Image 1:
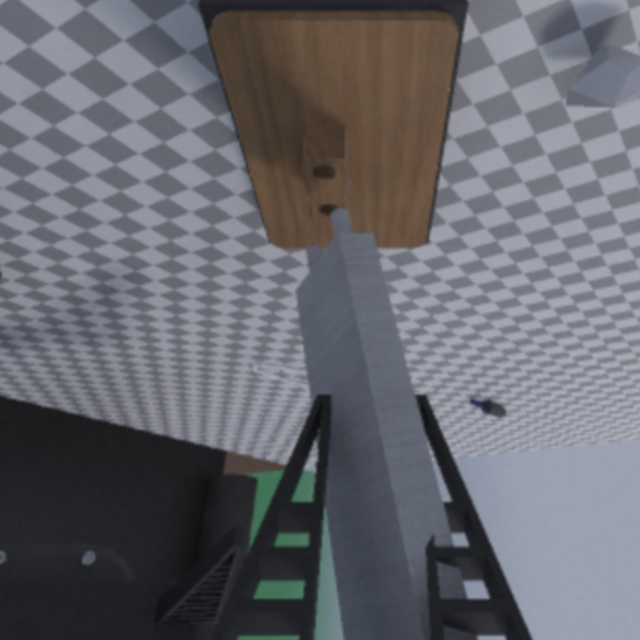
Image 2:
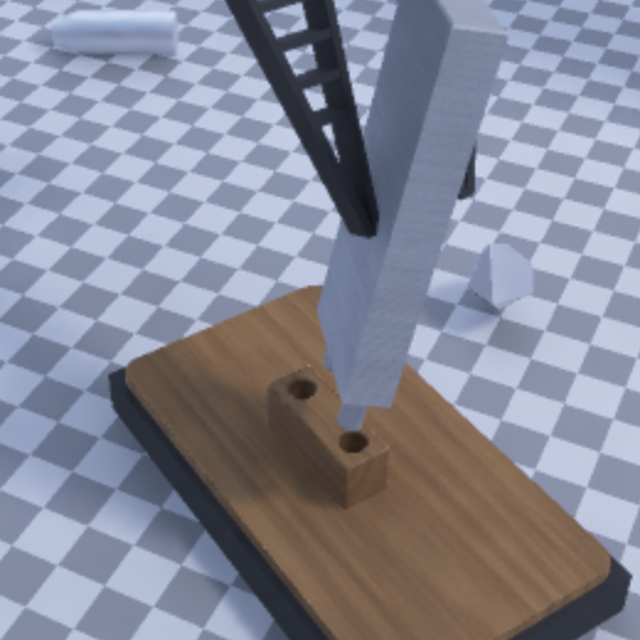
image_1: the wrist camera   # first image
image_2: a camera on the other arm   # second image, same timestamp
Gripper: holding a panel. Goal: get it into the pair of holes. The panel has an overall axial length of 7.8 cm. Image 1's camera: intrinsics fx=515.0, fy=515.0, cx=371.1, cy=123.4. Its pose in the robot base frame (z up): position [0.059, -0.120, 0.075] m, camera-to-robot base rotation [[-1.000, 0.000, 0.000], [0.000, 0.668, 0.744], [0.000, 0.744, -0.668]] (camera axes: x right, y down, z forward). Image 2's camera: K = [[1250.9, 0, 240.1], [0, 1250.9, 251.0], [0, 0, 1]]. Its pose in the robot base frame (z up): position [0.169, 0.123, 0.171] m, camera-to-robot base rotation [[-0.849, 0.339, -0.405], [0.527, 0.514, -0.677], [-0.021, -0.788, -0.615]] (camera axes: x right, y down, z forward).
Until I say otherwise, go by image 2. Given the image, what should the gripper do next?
Tilt the panel's back end 11 degrees left and 7 degrees closer to the camera, pivoting on its tip. Roll it 26 degrees counterclockwise, as seen from its back end. Shift the panel 0.24 cm left and 0.33 cm farther from the camera. Then slide it straight in.
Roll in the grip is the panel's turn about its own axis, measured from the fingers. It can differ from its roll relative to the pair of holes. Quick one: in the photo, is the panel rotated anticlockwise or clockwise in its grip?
It's rotated clockwise in its grip.
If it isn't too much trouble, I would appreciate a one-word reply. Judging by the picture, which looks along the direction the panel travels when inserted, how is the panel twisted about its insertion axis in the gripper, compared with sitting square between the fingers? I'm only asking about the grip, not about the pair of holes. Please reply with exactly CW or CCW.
CW
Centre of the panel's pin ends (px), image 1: x=325, y=230
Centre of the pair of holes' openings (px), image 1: x=326, y=192
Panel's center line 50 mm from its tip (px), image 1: x=371, y=465
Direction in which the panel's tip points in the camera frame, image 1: [-0.22, -0.74, 0.63]
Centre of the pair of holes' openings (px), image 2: x=326, y=414
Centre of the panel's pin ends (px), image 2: x=340, y=395
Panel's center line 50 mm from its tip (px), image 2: x=409, y=156
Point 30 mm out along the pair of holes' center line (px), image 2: x=330, y=291
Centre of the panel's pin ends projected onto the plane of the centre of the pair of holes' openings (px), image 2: x=339, y=427
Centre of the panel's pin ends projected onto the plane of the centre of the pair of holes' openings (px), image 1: x=327, y=201
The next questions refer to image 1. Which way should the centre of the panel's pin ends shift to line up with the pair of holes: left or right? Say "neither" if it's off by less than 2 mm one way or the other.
neither
